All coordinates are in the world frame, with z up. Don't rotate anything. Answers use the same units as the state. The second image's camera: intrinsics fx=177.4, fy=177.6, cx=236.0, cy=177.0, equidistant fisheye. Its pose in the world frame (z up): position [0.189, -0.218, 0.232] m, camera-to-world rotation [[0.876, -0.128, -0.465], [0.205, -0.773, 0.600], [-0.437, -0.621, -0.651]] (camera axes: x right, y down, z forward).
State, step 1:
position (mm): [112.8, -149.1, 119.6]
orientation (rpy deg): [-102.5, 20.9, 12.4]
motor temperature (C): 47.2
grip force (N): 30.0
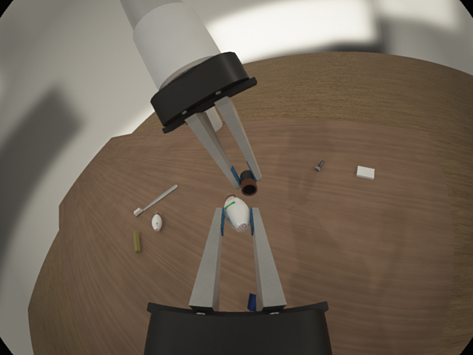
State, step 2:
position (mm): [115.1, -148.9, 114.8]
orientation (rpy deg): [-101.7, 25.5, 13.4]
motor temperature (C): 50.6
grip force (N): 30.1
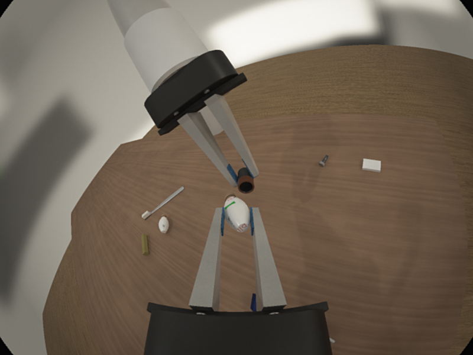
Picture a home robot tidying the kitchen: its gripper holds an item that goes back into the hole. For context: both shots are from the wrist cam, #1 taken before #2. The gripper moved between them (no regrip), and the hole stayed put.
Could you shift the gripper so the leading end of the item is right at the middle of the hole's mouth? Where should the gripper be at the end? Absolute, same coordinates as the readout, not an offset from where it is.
[132.5, -140.8, 116.9]
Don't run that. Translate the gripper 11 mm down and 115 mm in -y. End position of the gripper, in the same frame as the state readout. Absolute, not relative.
[115.1, -263.9, 103.8]
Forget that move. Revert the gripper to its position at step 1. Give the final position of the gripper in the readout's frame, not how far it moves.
[112.8, -149.1, 119.6]
